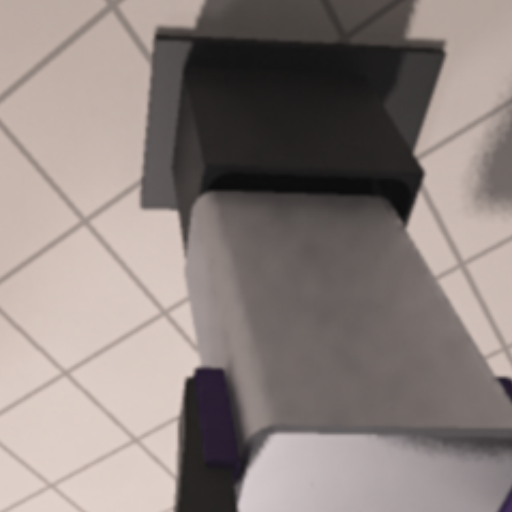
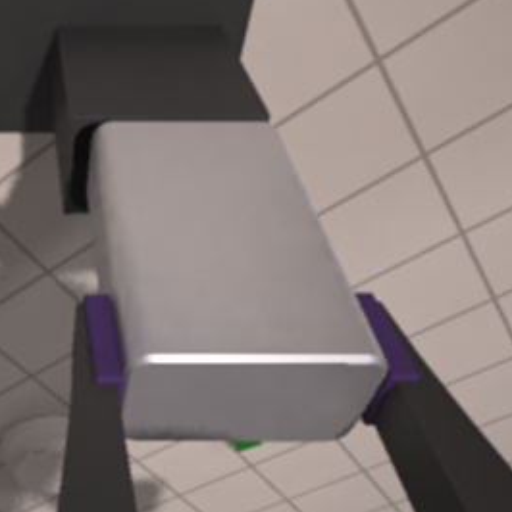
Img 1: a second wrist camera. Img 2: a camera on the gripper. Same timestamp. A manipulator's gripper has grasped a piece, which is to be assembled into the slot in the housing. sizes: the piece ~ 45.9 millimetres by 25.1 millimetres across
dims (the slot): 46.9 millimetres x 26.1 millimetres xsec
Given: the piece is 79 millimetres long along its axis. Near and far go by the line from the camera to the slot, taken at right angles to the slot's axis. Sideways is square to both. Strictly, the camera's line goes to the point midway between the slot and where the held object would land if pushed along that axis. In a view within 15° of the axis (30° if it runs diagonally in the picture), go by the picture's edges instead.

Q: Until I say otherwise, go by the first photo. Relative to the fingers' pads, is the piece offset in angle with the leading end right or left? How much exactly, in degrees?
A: Left, 0.9°

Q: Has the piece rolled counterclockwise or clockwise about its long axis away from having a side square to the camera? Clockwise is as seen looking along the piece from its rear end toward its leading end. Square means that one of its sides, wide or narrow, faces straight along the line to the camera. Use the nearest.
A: Clockwise

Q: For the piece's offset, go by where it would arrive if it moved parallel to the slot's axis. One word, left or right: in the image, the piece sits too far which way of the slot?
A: left

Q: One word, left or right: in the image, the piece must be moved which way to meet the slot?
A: right

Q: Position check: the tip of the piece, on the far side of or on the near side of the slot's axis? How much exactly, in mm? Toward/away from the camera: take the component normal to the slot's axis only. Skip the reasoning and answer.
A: Far side, 0.6 mm

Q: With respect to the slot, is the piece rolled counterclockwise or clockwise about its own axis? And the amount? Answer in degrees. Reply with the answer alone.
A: 0.0°

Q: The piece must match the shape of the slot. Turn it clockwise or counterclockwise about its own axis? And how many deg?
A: 0.0°

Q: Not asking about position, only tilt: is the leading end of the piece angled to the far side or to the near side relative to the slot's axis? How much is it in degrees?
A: Far side, 1.3°

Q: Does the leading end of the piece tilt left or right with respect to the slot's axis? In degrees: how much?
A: Left, 1.5°

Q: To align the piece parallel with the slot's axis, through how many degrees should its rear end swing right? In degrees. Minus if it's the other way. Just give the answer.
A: -1.5

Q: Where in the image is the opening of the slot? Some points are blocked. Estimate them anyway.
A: x=301, y=228

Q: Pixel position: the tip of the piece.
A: x=285, y=242

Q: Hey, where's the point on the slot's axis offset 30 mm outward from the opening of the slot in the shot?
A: x=328, y=303

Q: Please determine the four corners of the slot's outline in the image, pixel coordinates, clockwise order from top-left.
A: x=209, y=171, x=417, y=179, x=383, y=278, x=194, y=272

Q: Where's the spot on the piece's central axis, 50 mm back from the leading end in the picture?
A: x=335, y=376

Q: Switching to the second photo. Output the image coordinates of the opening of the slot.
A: x=161, y=168

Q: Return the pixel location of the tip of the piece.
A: x=178, y=164

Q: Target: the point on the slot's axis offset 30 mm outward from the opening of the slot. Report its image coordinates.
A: x=181, y=237

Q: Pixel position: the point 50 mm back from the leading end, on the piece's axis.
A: x=215, y=297

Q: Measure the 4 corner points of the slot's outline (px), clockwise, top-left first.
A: x=74, y=122, x=263, y=121, x=239, y=209, x=68, y=210

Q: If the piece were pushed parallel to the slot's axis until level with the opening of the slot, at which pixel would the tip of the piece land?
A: x=177, y=159

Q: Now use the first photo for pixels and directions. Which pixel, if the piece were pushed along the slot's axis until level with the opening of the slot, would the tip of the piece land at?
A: x=283, y=237

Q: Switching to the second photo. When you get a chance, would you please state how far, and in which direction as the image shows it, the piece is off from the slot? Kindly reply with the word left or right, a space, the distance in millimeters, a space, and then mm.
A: right 4.4 mm

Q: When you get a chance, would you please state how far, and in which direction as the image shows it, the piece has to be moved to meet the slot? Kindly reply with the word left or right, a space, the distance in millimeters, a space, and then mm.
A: left 4.4 mm

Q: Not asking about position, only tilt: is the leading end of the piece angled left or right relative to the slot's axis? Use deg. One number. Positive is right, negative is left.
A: 1.4
